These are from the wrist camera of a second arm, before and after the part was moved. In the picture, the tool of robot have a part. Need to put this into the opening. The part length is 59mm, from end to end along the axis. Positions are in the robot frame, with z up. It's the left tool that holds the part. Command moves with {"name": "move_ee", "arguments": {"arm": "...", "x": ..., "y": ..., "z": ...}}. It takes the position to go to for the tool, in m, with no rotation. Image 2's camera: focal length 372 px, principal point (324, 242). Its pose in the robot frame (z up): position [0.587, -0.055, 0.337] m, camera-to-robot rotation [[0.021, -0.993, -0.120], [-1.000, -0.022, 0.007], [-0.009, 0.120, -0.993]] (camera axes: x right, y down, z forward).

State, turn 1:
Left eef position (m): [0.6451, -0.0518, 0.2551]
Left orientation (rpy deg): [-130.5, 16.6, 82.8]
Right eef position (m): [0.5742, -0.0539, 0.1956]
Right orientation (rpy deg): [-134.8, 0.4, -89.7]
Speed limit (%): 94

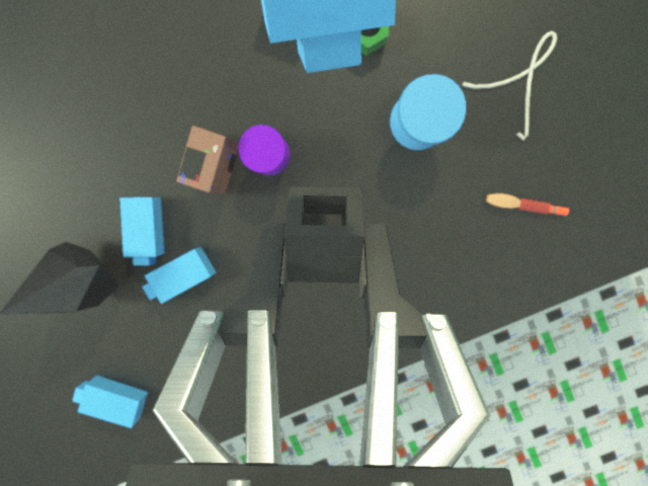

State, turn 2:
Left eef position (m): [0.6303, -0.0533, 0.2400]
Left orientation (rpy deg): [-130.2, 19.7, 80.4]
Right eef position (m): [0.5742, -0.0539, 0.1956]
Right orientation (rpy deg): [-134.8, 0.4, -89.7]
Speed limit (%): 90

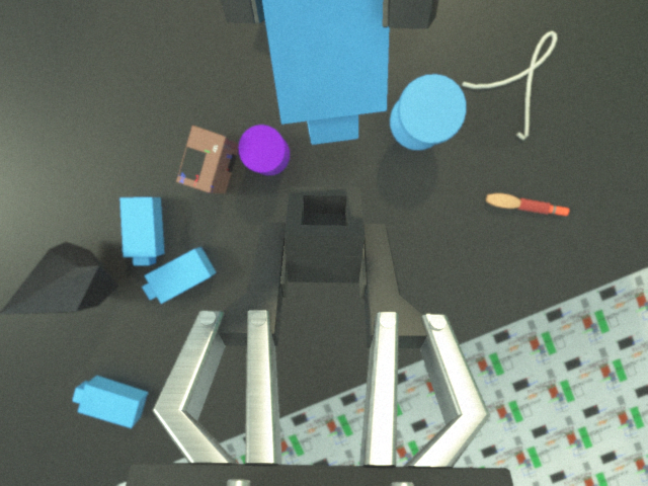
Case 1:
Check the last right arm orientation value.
[-134.8, 0.4, -89.7]
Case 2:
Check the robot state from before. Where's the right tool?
[0.5742, -0.0539, 0.1956]
